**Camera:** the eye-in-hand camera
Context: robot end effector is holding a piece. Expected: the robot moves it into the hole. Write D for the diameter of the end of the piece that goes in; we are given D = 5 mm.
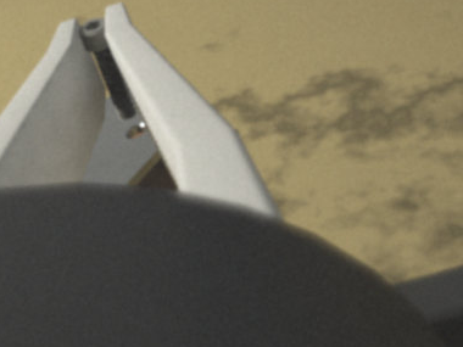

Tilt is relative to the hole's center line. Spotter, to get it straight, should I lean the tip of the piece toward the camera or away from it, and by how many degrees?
Toward the camera, 5°
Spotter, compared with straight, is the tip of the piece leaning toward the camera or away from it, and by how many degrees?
Away from the camera, 5°
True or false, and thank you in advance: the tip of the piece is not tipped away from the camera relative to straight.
False
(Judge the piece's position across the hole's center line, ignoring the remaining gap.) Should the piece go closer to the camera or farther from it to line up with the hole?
Farther
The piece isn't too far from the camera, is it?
No, it isn't.
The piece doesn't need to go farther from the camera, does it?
Yes, it does.
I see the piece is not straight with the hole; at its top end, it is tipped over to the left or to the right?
It is tipped to the right.
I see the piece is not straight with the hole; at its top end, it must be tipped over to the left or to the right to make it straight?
It must be tipped to the left.
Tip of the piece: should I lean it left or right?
Right.
